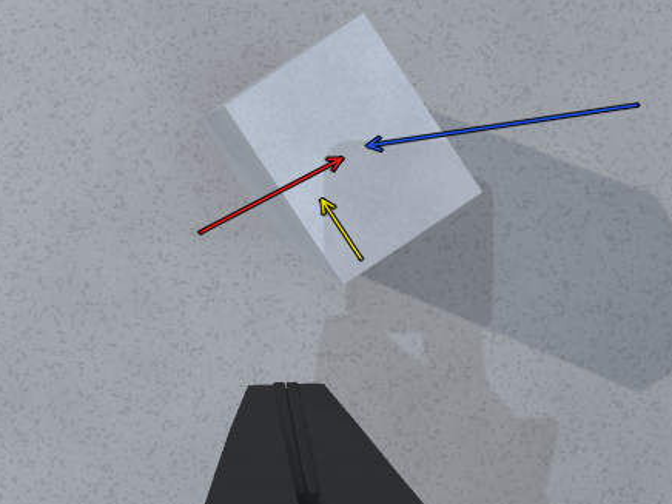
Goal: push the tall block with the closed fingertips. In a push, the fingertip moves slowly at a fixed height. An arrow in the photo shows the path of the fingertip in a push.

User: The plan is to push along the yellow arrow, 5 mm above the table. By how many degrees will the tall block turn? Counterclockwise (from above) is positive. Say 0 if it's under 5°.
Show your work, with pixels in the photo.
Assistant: The push goes from [361, 258] to [322, 200].
In the photo, it goes mostly up.
The center of mass is at [312, 148]. Projected to the push's height, it's at [287, 148].
The push's line passes through the center of mass.
Pushing up, through the center of mass, slides it with almost no turn.
Answer: 0
